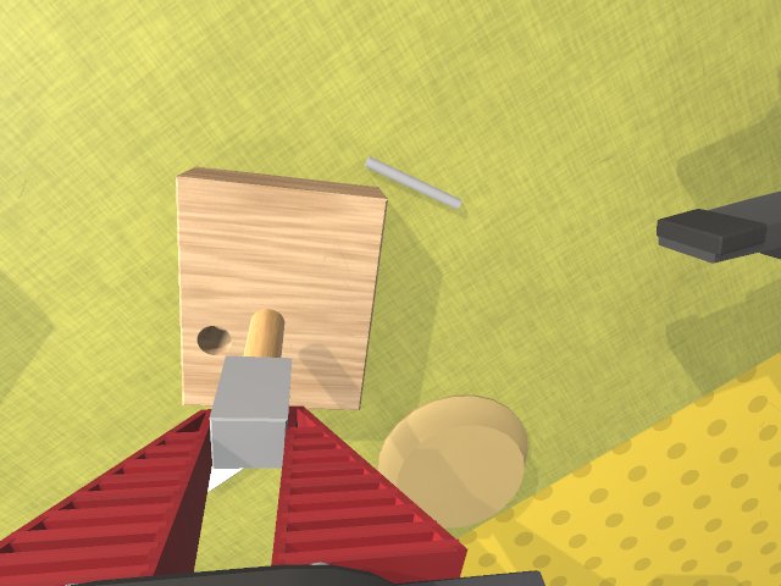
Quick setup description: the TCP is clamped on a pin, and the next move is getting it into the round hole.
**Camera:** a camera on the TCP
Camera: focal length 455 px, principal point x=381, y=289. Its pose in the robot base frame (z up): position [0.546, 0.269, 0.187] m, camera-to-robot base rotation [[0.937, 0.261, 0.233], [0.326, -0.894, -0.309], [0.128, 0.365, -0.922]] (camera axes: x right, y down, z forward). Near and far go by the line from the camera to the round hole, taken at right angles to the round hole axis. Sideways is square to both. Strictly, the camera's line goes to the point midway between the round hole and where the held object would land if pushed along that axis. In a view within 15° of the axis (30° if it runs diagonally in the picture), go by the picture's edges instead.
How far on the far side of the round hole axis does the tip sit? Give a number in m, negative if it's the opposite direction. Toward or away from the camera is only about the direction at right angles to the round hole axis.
-0.021
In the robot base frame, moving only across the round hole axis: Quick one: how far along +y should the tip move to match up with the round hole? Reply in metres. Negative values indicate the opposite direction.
-0.019
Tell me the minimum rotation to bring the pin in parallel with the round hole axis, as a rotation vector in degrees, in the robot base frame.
[-9, -3, 0]
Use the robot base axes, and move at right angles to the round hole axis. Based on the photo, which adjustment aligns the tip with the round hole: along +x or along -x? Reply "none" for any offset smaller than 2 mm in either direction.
-x
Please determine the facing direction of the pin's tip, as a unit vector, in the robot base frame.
[-0.05, 0.16, -0.99]
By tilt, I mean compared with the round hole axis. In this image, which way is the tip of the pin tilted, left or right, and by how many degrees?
Left, 4 degrees
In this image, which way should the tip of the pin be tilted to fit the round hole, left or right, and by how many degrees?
Right, 4 degrees
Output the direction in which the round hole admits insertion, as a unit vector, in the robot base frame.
[0.00, 0.00, -1.00]
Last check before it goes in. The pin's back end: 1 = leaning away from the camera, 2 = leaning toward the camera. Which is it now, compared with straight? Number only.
1
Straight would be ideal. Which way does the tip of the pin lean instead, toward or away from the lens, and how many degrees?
Toward the lens, 9°
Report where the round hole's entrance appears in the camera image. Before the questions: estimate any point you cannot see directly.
x=214, y=340
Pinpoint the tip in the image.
x=267, y=322
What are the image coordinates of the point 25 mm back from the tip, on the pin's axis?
x=260, y=371
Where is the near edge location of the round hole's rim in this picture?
x=219, y=326
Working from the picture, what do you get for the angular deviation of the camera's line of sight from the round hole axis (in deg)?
30
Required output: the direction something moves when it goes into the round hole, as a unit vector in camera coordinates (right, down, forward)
[-0.13, -0.37, 0.92]
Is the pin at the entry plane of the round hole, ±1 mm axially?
no
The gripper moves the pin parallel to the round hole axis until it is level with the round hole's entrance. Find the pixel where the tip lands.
x=271, y=306
